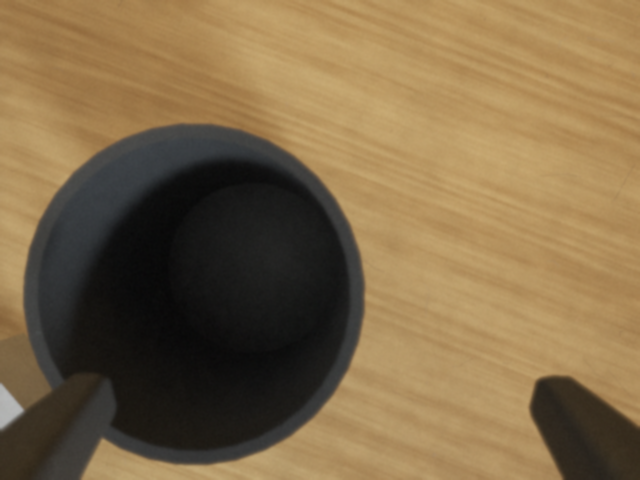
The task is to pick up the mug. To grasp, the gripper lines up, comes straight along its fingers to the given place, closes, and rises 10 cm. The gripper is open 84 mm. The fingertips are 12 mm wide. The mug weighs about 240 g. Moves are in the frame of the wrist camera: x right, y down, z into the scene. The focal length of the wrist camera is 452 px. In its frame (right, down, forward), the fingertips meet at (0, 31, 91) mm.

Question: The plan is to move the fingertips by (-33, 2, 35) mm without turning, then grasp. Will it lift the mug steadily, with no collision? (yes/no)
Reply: yes

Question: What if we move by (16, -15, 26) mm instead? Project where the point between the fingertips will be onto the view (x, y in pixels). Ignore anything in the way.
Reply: (384, 300)

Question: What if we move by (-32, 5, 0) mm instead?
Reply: (164, 419)
